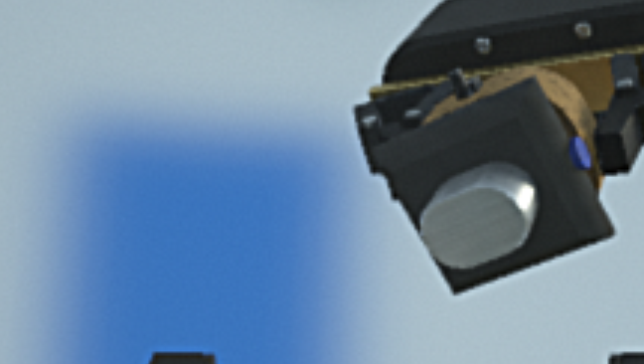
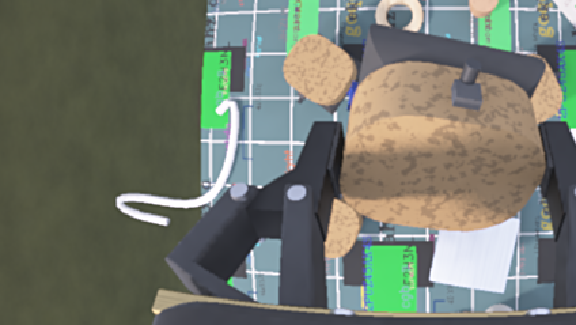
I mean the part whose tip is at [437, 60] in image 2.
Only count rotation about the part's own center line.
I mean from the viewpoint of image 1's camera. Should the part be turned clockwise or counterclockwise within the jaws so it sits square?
clockwise

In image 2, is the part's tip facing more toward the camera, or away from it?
away
